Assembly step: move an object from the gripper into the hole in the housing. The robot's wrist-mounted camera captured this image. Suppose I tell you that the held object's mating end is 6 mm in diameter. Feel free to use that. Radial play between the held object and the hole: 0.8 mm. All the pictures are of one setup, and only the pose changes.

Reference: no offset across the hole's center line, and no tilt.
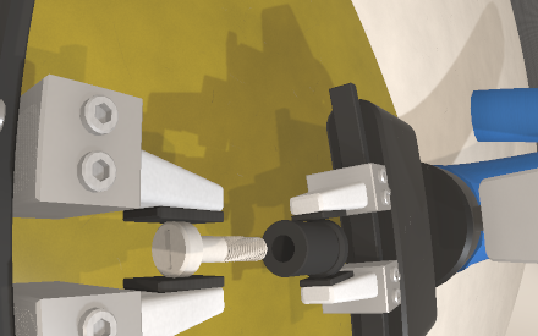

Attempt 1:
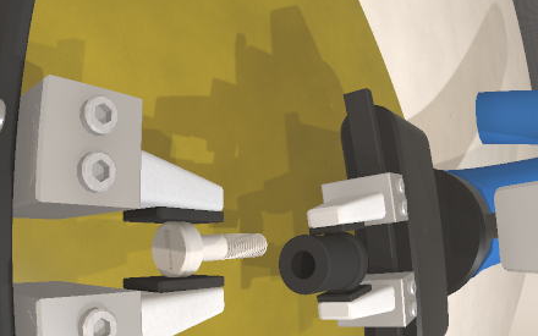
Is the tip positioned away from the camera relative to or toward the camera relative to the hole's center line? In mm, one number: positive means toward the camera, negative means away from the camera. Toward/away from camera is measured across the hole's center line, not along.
-6.9
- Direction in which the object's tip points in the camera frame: [0.65, -0.03, 0.76]
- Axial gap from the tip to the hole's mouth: 10.2 mm

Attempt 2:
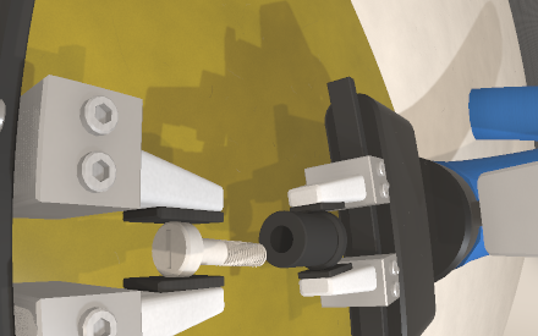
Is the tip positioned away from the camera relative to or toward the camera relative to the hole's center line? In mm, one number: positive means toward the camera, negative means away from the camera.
-0.1
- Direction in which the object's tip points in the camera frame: [0.65, 0.06, 0.76]
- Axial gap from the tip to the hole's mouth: 10.9 mm

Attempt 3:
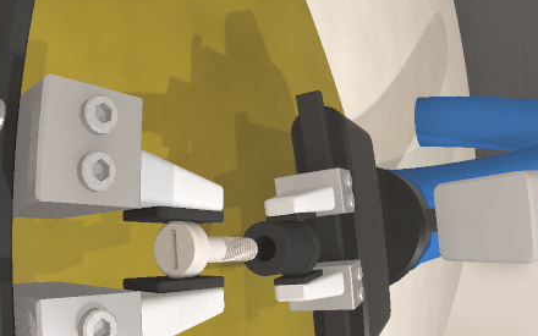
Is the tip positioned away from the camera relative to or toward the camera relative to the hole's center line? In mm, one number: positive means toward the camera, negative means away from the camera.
2.2
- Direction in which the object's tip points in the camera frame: [0.53, 0.01, 0.85]
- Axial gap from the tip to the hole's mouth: 13.6 mm

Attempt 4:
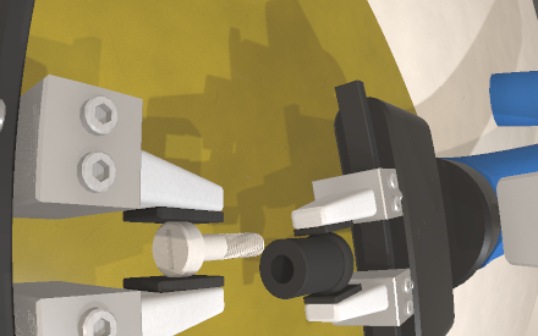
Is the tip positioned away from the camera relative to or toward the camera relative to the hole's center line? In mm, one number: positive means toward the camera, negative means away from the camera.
-3.2
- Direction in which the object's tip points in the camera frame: [0.62, -0.03, 0.79]
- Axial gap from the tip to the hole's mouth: 6.0 mm

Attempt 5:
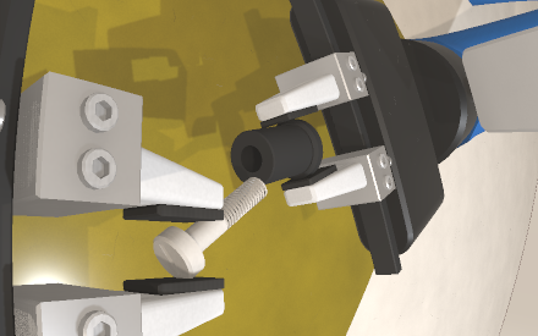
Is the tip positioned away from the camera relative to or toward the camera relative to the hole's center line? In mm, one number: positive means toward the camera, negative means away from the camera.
8.4
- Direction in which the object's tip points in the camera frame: [0.63, -0.57, 0.52]
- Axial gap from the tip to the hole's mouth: 10.3 mm

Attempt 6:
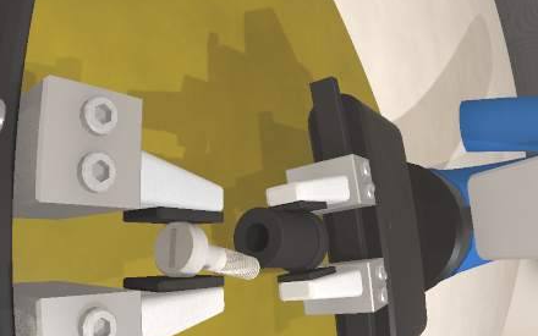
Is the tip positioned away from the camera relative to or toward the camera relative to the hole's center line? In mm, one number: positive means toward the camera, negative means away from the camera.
-0.9
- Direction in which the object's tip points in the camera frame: [0.55, 0.18, 0.81]
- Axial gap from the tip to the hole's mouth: 1.3 mm
